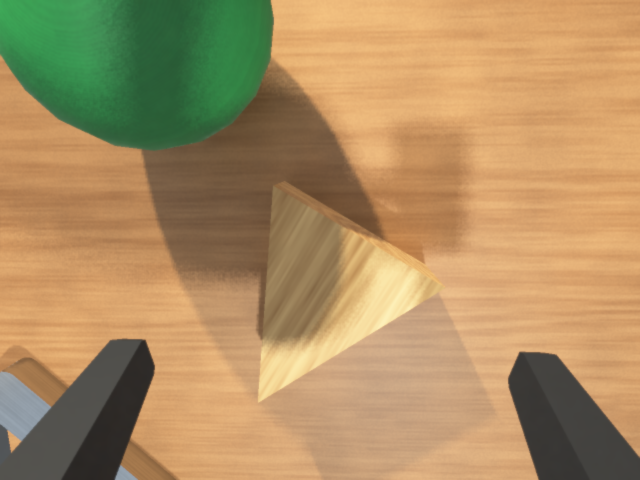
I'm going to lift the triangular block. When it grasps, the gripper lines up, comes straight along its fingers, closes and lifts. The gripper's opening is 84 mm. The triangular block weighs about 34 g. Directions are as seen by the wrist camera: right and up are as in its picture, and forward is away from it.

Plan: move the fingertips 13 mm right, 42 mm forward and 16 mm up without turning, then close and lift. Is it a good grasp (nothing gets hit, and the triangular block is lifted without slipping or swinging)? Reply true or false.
true

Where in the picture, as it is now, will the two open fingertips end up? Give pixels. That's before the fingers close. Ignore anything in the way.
(240, 270) and (494, 277)

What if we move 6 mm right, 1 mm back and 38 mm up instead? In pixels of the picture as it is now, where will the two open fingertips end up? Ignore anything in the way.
(176, 192) and (543, 200)

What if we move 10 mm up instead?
(150, 310) and (513, 321)

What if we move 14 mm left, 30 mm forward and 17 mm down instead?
(144, 380) and (419, 390)

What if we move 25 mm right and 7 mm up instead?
(258, 325) and (624, 336)
